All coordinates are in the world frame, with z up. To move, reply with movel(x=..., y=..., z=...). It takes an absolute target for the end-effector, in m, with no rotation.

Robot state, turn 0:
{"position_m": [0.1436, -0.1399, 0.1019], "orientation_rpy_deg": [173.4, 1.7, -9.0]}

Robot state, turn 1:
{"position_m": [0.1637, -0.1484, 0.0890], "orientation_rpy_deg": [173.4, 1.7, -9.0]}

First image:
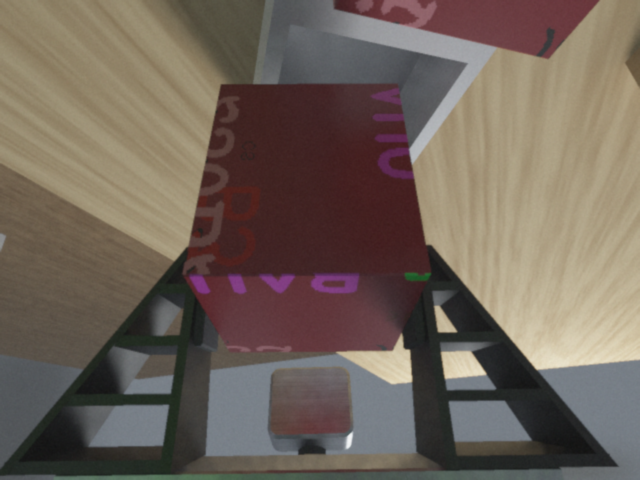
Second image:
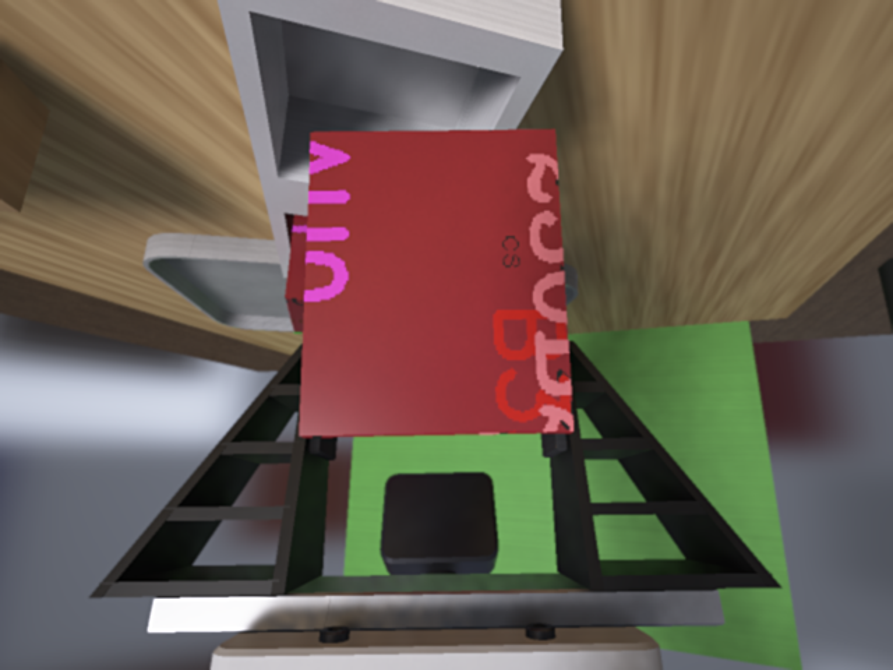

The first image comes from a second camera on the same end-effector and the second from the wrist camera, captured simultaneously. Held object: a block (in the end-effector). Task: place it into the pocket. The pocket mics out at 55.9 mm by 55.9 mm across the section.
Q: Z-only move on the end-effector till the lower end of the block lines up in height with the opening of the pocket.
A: movel(x=0.1637, y=-0.1484, z=0.0739)
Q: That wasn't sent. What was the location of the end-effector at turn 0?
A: [0.1436, -0.1399, 0.1019]
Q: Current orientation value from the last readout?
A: [173.4, 1.7, -9.0]
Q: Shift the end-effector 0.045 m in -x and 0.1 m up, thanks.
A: movel(x=0.1187, y=-0.1484, z=0.1890)
